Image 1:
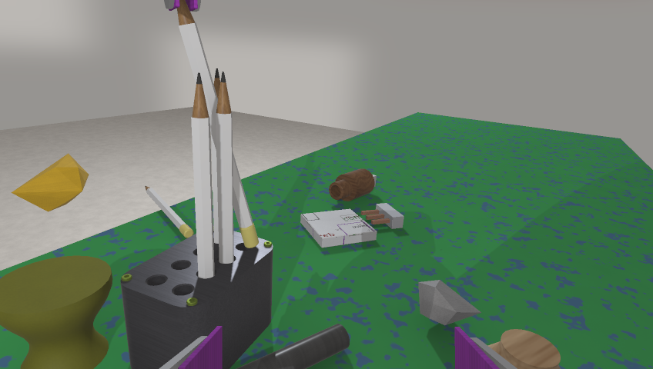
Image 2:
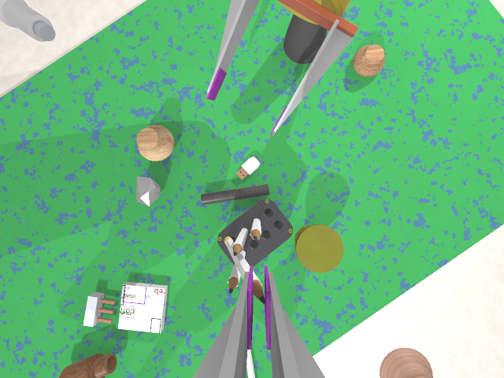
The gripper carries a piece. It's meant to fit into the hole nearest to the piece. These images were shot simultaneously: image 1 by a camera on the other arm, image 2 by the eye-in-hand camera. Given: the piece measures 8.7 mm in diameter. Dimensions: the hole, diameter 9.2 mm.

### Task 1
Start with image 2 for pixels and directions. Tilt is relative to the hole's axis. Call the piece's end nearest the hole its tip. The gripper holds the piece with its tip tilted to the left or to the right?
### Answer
The tip is tilted to the left.
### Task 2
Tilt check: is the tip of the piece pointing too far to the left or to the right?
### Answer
left
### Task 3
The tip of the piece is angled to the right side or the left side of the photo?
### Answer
It is angled to the left side.
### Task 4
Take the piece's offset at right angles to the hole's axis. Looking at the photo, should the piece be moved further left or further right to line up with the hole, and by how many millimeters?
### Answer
Further right, 4.5 mm
